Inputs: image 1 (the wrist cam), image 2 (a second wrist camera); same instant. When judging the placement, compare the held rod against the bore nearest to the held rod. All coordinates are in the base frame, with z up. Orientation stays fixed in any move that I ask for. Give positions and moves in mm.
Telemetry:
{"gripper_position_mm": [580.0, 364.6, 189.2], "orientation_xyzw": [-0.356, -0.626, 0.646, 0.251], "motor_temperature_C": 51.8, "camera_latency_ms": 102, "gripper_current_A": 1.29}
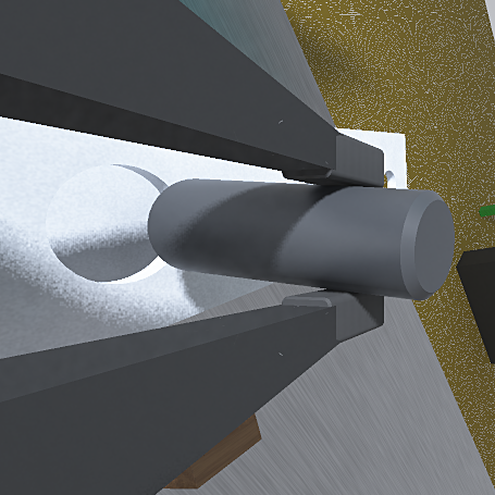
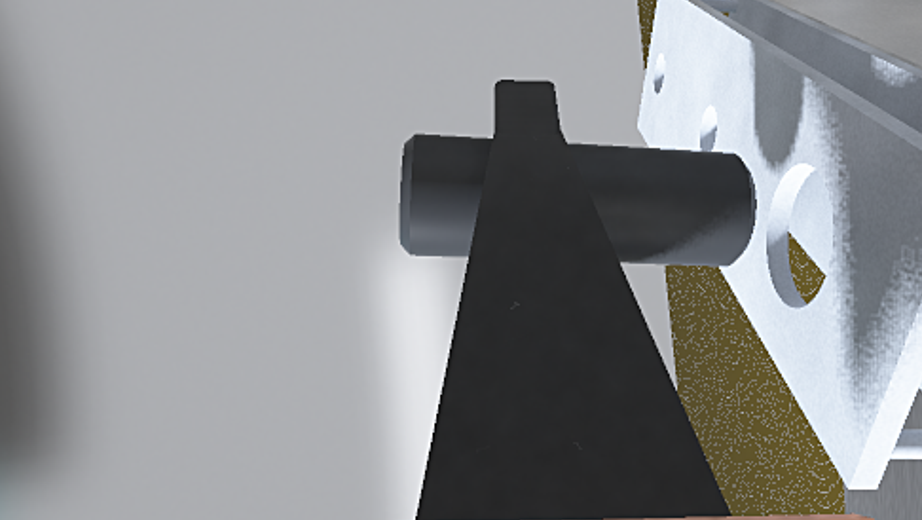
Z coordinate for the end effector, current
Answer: 189.2
